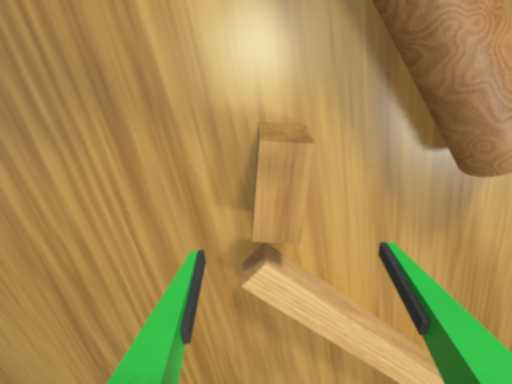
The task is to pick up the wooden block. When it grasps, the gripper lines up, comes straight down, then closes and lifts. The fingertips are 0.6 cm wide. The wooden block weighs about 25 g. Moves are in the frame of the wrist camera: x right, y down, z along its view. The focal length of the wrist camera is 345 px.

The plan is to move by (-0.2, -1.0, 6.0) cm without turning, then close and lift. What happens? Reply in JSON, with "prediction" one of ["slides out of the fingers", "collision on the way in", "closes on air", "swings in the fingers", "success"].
{"prediction": "success"}

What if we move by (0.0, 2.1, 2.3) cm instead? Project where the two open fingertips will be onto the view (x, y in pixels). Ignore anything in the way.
(213, 293) and (359, 287)

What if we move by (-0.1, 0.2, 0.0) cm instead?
(203, 260) and (377, 253)
